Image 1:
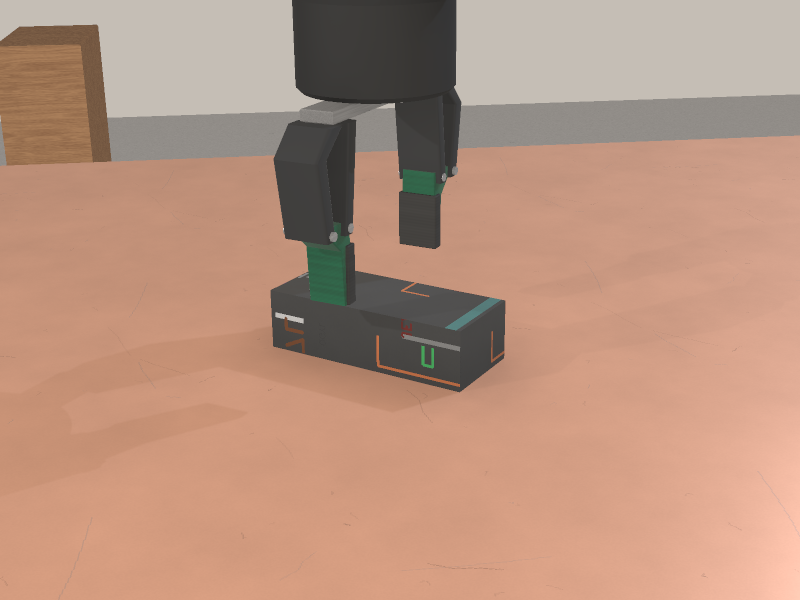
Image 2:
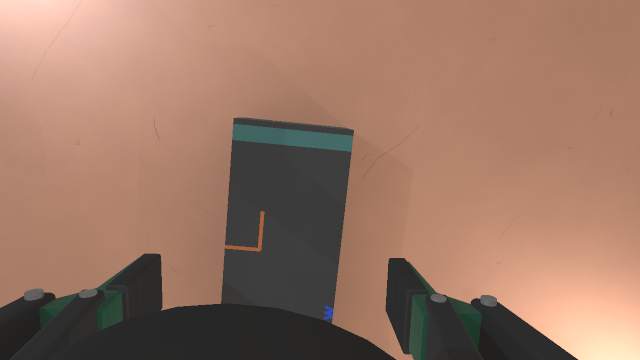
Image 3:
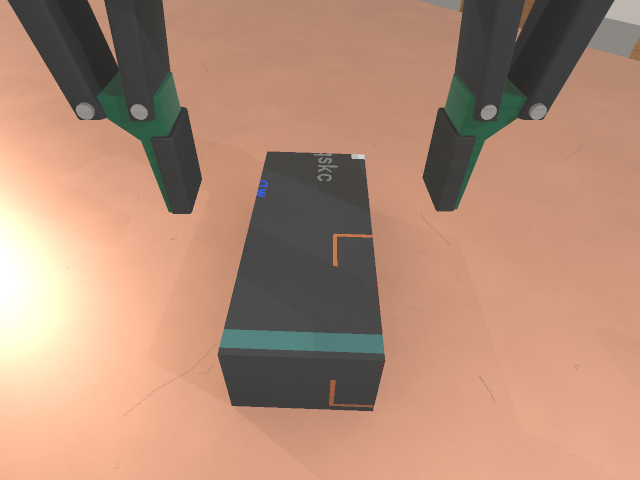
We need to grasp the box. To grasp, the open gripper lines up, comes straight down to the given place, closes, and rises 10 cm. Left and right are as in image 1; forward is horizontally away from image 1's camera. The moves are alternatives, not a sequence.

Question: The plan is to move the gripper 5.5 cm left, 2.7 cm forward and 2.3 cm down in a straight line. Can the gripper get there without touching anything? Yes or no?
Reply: Yes

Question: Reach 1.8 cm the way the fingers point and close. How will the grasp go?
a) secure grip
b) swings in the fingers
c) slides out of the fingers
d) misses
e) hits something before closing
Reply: a

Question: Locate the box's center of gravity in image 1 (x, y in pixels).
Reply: (386, 324)

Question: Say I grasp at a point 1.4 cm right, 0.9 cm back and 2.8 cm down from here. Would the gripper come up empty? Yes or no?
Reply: No

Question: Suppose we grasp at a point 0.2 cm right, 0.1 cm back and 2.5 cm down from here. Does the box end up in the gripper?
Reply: Yes.
